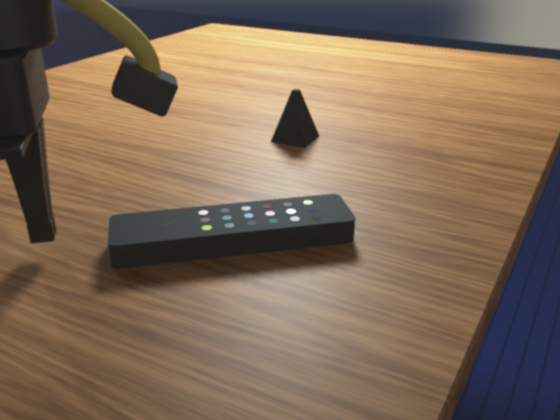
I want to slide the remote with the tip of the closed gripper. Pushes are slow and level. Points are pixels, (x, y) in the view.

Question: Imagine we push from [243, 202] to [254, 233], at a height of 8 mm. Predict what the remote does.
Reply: It slides, and turns clockwise by about 20° (seen from above).

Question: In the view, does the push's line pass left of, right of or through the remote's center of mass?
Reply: Right of it

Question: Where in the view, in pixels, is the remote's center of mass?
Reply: [232, 228]
